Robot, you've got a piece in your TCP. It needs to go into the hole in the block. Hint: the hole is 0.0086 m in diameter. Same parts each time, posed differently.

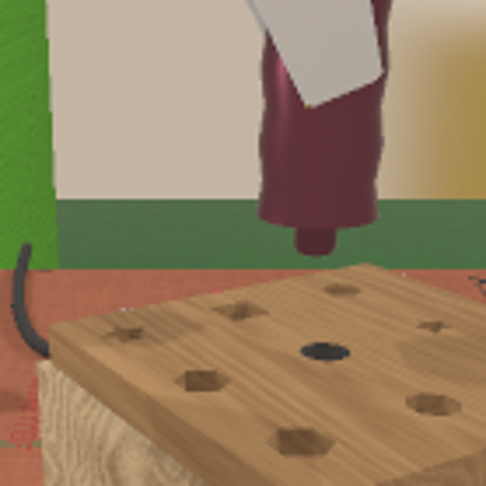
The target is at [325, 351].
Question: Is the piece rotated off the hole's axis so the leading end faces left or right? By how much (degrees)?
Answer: 0°
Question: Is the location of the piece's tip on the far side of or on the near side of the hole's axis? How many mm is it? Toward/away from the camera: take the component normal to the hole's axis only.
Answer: far side, 12 mm
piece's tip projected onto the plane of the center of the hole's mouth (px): [310, 327]
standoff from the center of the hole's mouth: 14 mm

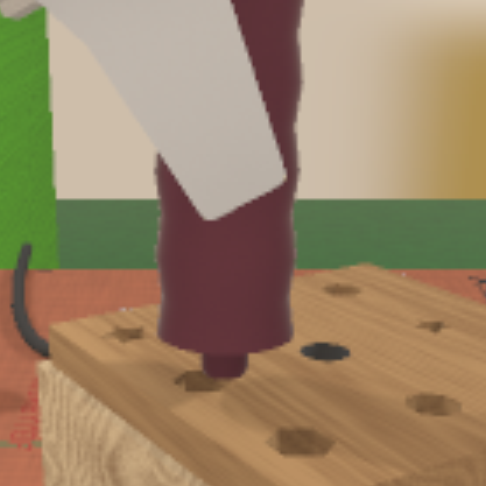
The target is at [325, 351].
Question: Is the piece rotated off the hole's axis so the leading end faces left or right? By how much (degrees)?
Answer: 0°
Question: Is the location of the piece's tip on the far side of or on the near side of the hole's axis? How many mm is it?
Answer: near side, 17 mm
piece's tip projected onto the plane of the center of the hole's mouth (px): [224, 386]
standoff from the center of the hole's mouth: 2 mm

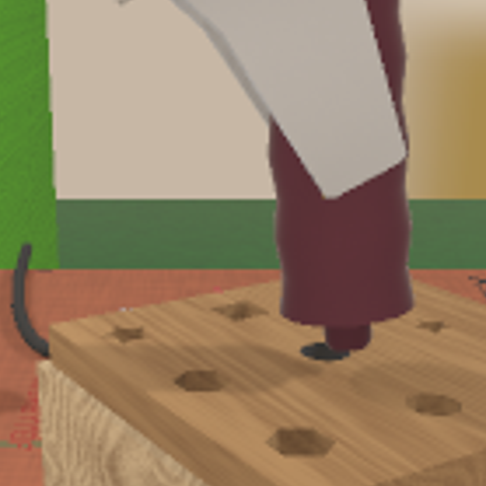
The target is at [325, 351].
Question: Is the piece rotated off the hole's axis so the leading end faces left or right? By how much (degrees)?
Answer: right, 6°
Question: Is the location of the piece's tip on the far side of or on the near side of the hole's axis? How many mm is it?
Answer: near side, 7 mm
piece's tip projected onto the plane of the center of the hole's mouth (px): [346, 368]
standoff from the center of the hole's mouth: 4 mm

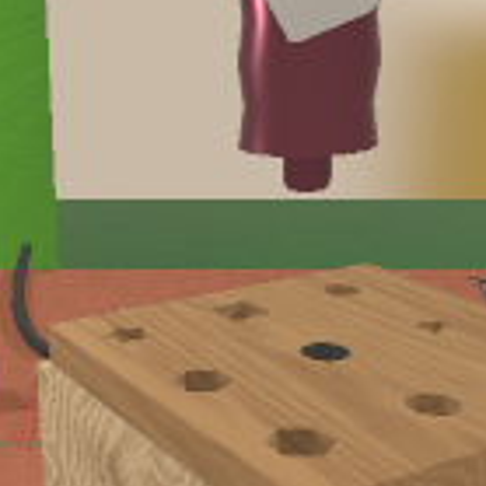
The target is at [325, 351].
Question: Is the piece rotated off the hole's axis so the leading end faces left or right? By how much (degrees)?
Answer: right, 2°
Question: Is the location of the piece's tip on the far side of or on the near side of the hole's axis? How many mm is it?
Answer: near side, 6 mm
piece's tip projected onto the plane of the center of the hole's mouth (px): [298, 363]
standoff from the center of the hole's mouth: 30 mm

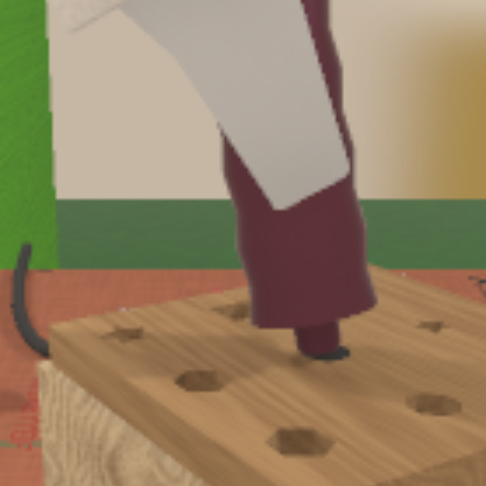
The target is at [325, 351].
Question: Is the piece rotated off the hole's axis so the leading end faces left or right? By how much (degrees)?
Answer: right, 12°
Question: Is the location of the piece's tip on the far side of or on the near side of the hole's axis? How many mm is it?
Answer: near side, 4 mm
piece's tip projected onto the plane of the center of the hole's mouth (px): [319, 359]
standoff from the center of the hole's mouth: 2 mm

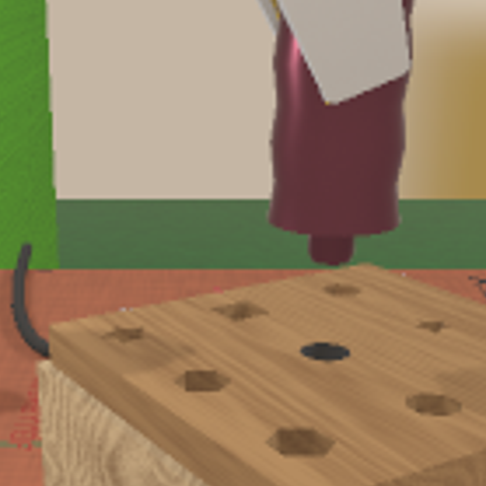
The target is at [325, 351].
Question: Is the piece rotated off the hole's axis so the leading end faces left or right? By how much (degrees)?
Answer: 0°
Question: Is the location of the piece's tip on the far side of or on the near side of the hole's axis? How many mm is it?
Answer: 0 mm
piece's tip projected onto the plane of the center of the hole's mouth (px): [325, 351]
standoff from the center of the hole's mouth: 16 mm

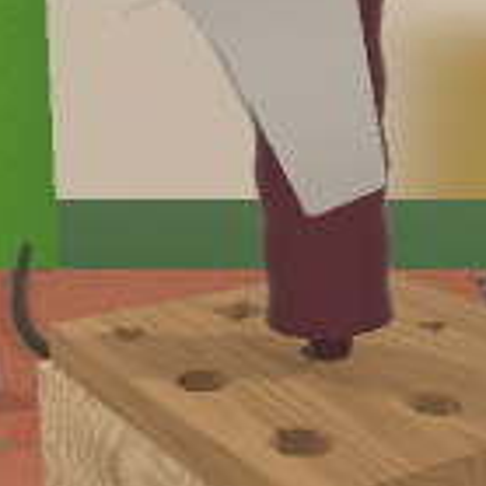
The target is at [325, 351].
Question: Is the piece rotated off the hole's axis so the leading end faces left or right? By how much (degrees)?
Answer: right, 6°
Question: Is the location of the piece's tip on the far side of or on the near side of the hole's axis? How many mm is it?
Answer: near side, 2 mm
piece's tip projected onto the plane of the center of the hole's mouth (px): [330, 355]
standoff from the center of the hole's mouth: 0 mm

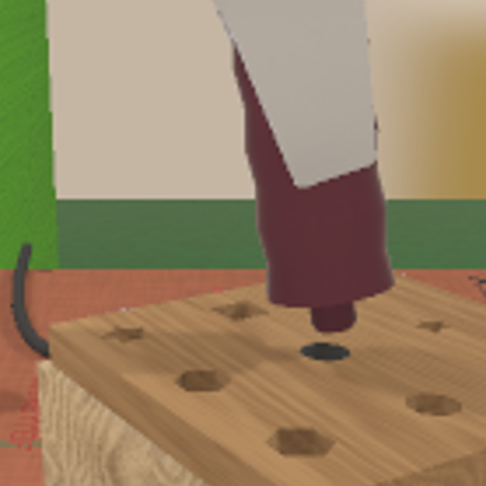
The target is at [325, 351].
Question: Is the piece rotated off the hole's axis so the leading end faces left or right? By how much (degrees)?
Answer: right, 10°
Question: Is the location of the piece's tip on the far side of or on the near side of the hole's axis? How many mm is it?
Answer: near side, 1 mm
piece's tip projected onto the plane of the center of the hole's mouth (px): [333, 354]
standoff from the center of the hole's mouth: 5 mm
